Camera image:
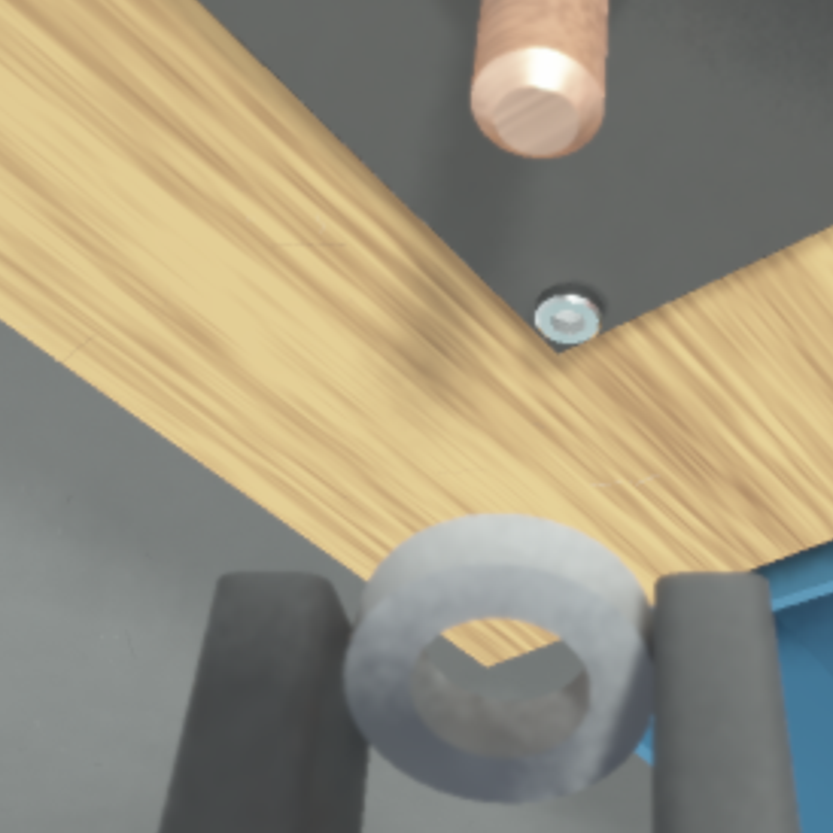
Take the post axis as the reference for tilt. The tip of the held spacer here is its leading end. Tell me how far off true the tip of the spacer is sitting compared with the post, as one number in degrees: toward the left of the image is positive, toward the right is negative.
-2°

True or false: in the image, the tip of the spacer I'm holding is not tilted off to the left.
True

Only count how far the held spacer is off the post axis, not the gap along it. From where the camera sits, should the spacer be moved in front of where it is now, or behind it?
in front

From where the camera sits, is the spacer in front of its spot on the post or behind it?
behind

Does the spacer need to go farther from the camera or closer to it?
Closer to the camera, by 4 mm.

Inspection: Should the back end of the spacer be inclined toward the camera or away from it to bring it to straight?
The back end should be inclined 19° away from the camera.
